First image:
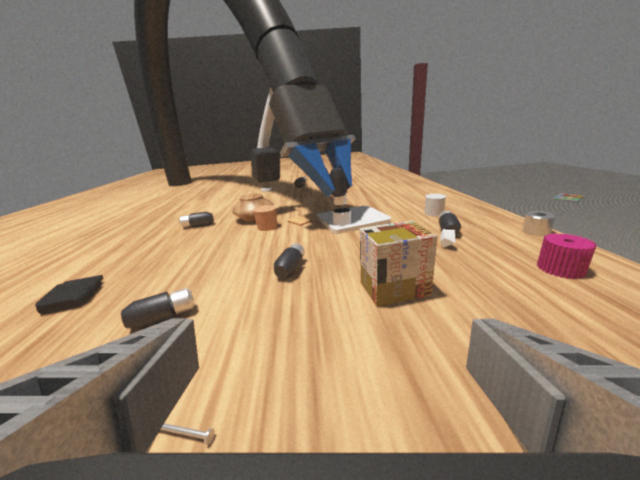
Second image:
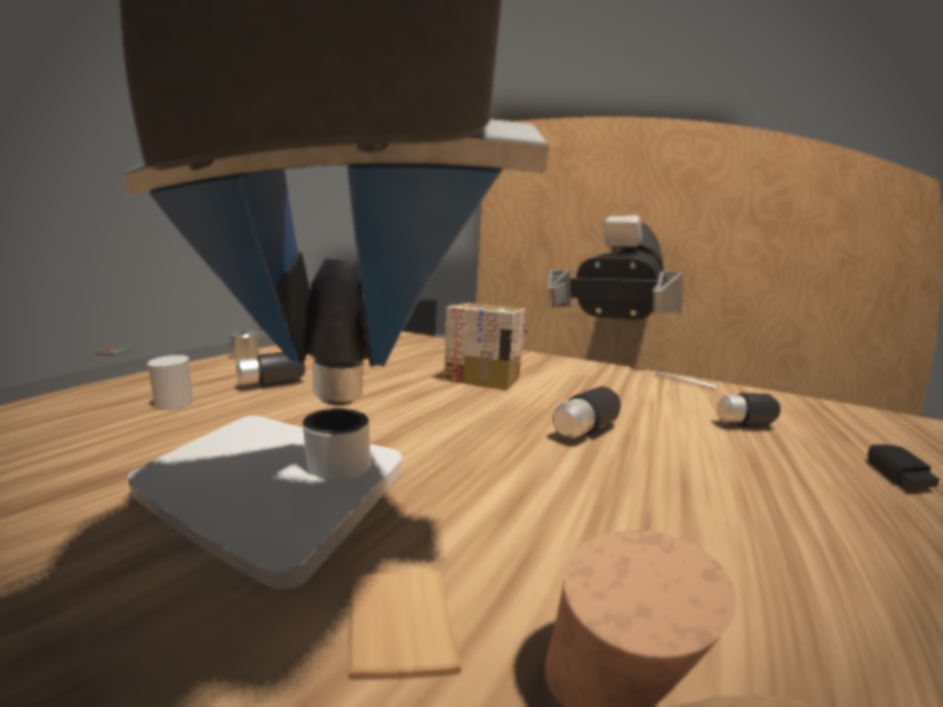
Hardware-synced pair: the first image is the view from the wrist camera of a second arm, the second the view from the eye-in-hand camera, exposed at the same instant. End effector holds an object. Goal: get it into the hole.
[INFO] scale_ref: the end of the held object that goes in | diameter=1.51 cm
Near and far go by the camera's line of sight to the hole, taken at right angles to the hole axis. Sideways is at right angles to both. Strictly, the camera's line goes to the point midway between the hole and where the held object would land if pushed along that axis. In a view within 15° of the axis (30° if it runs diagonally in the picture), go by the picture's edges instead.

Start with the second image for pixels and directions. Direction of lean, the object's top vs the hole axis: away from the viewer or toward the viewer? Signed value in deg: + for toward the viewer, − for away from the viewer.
2

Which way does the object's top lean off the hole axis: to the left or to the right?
right

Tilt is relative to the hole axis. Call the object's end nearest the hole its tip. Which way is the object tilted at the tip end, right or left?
Left

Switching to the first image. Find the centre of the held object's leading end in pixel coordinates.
(340, 204)

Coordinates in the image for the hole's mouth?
(341, 210)

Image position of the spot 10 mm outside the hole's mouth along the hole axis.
(341, 201)

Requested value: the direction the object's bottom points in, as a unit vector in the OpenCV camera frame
[0.14, 0.90, 0.42]

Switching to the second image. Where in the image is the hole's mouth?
(335, 420)

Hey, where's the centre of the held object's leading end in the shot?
(337, 399)

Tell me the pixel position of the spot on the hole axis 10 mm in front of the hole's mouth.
(333, 388)

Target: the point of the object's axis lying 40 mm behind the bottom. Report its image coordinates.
(346, 261)

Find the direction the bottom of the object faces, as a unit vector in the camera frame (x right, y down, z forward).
[-0.13, 0.97, 0.21]

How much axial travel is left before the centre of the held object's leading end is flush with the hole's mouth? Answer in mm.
7 mm

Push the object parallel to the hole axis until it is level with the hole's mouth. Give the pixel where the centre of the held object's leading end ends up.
(338, 420)

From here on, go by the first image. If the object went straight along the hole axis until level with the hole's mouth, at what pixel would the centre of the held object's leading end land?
(340, 210)

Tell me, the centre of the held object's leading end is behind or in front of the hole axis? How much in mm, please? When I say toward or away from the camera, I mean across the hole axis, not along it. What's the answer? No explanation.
0 mm
